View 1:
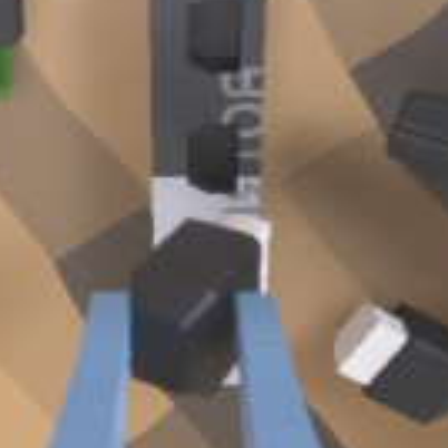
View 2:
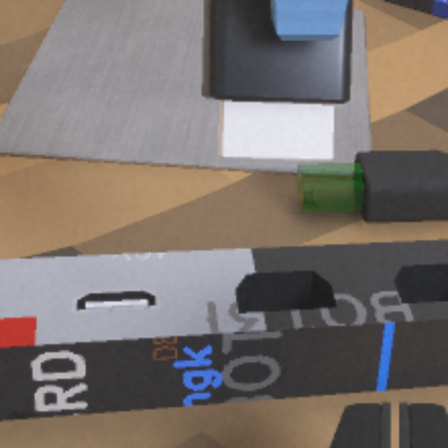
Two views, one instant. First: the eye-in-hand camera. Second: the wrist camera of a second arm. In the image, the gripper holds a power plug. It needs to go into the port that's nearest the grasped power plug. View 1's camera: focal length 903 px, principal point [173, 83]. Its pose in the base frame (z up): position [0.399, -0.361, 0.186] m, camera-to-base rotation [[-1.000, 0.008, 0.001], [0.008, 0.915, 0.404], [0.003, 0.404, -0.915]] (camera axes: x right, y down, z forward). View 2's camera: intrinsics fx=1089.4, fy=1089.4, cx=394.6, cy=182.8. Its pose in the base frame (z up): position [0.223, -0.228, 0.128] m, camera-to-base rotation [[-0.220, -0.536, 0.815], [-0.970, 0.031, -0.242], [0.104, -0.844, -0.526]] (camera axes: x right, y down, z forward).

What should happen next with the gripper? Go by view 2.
Tilt the power plug's tail end 28 degrees towards the camera, pivoting on its tip. Shift the power plug 3 mm right and 5 mm away from the camera. Then push it straight in.
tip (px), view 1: [240, 254]
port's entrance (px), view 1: [212, 159]
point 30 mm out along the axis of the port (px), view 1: [219, 228]
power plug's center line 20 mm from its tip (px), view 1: [197, 304]
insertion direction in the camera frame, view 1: [0.00, -0.40, 0.91]
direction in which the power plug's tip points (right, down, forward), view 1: [0.47, -0.32, 0.83]
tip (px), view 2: [273, 157]
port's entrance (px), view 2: [284, 290]
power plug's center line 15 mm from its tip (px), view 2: [275, 71]
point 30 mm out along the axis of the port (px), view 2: [292, 158]
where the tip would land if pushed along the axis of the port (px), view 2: [265, 306]
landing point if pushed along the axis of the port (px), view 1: [231, 174]
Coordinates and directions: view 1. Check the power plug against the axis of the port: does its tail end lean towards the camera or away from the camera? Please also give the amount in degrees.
6 degrees towards
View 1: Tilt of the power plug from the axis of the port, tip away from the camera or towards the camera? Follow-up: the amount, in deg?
6 degrees away
